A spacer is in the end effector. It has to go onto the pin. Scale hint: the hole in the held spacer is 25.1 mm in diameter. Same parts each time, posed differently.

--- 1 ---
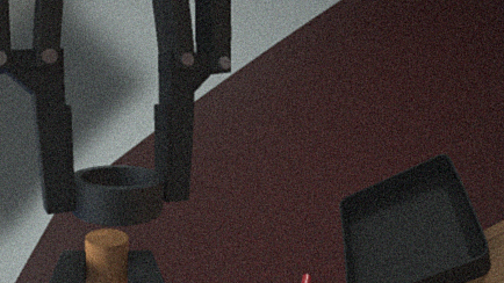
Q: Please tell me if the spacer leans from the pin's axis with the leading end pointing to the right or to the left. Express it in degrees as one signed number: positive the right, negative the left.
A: 0

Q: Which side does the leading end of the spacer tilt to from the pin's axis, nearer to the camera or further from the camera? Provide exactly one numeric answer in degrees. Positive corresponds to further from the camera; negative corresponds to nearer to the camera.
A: 0
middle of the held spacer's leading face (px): (117, 209)
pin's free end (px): (106, 237)
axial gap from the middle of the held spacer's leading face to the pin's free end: 1.18 cm

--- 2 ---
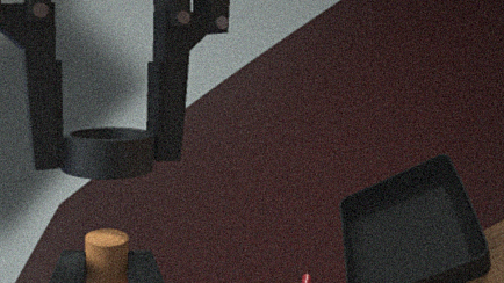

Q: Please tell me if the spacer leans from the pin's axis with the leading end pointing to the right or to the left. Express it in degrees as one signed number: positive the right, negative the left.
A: 0

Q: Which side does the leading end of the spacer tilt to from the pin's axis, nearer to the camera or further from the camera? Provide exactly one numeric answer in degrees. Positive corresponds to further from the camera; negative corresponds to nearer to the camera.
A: 0
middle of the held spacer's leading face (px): (106, 167)
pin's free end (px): (106, 237)
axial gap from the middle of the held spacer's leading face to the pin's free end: 2.63 cm

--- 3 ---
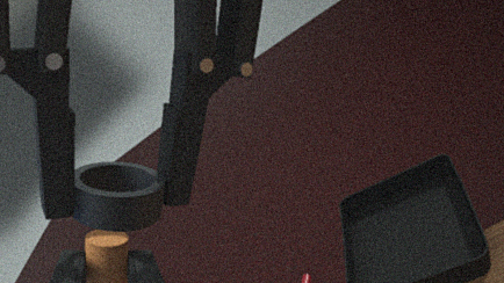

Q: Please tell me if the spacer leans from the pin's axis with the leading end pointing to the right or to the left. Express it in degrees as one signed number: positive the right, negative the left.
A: -2

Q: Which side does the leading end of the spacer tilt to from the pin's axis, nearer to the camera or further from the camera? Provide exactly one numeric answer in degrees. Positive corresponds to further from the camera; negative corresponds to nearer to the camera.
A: 6
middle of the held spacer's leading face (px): (115, 209)
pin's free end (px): (106, 237)
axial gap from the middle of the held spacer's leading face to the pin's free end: 1.22 cm

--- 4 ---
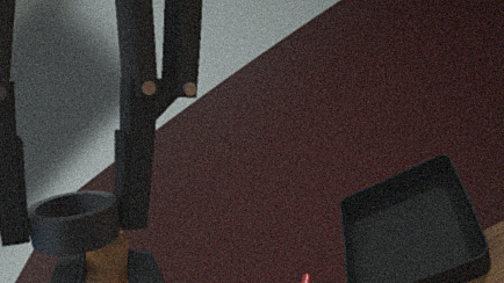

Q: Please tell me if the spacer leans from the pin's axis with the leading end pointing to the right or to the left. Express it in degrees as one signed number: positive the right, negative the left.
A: 8

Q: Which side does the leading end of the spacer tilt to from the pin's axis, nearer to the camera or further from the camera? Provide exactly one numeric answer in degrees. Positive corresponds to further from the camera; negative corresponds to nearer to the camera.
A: -2
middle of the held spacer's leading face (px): (75, 236)
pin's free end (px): (106, 237)
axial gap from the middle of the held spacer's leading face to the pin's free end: 0.23 cm

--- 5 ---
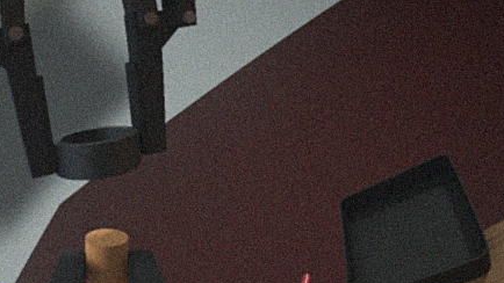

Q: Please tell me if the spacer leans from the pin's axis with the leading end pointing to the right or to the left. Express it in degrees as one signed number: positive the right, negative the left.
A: 7

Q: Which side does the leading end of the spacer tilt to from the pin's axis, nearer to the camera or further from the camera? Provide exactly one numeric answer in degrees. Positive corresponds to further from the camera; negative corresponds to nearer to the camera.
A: 2
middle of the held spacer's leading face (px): (98, 166)
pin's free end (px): (106, 237)
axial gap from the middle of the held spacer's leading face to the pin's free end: 2.42 cm

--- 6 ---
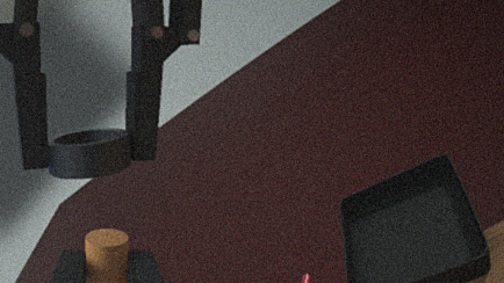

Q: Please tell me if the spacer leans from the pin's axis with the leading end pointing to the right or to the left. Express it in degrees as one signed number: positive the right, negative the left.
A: 6

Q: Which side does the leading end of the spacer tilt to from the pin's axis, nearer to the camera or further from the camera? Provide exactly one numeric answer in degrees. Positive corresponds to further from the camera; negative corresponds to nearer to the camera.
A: 2
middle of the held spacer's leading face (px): (90, 166)
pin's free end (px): (106, 237)
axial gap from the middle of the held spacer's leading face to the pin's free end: 2.26 cm

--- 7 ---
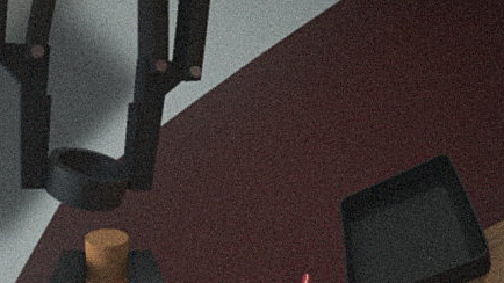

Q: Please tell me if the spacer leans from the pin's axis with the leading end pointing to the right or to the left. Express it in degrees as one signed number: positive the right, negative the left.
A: -15

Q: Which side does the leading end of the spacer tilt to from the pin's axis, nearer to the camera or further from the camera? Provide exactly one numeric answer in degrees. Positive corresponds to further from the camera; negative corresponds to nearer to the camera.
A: 8
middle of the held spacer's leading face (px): (82, 191)
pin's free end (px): (106, 237)
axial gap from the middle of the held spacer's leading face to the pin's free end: 1.29 cm

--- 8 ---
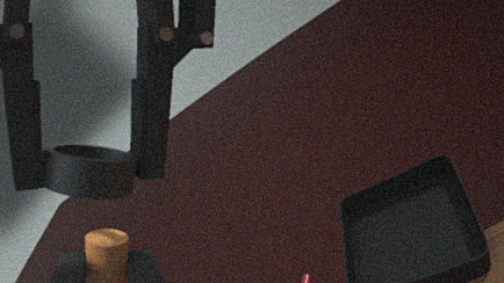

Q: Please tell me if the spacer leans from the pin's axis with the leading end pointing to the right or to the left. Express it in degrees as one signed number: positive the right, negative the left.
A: -7

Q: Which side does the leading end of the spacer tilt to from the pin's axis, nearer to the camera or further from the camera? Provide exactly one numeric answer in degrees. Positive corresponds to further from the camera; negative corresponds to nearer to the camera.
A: -2
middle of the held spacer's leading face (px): (86, 185)
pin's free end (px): (106, 237)
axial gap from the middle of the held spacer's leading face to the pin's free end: 2.02 cm
